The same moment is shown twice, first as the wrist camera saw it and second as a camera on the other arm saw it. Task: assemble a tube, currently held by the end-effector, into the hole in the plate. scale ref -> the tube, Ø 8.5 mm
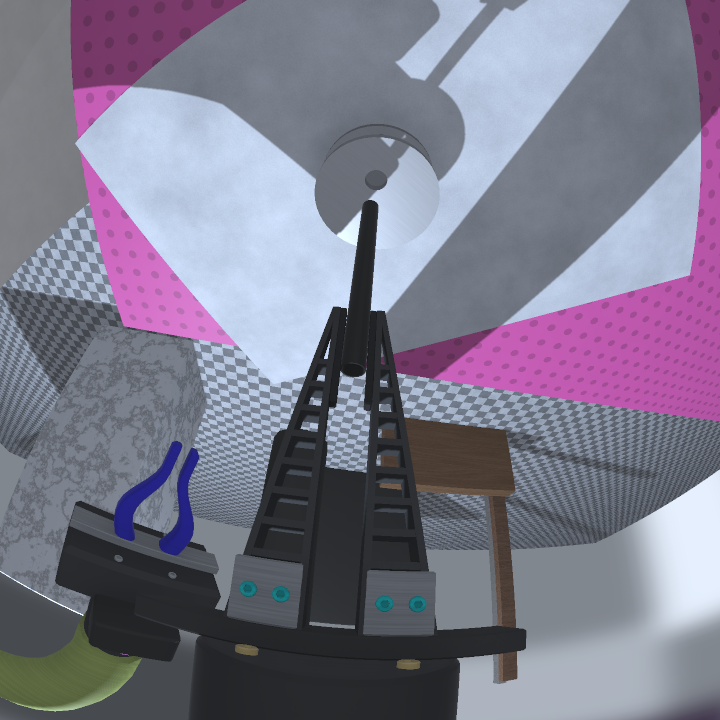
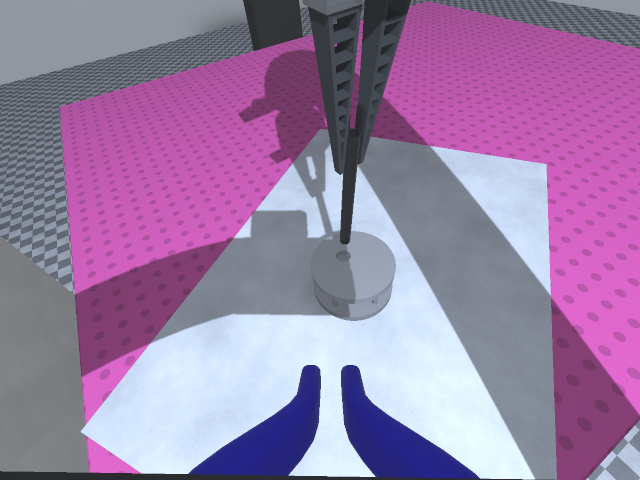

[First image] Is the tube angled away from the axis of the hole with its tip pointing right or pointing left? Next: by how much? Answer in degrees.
right, 1 degree
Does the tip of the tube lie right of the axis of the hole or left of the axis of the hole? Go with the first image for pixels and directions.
left
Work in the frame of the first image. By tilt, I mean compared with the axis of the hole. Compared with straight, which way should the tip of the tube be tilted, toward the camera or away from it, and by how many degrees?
Away from the camera, 6°
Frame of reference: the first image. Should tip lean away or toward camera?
away
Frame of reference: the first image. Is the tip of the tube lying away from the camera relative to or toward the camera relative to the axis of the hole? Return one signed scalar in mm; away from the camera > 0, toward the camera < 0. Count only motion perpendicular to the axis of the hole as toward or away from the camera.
5
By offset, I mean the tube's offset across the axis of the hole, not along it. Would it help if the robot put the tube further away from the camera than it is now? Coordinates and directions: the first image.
No
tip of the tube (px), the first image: (370, 206)
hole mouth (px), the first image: (376, 180)
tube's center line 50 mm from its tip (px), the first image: (363, 267)
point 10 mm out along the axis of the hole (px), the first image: (375, 186)
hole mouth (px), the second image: (343, 256)
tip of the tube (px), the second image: (344, 240)
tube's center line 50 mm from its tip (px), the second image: (348, 198)
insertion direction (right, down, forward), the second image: [0.08, 0.66, 0.75]
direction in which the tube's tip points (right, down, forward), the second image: [0.02, 0.59, 0.80]
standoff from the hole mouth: 27 mm
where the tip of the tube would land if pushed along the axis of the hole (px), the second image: (345, 260)
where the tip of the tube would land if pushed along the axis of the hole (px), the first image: (372, 187)
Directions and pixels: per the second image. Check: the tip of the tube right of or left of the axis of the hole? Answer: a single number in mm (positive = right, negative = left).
2
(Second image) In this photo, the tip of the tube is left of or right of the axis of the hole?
right
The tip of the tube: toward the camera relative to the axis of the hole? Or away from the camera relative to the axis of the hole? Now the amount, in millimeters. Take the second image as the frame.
toward, 5 mm
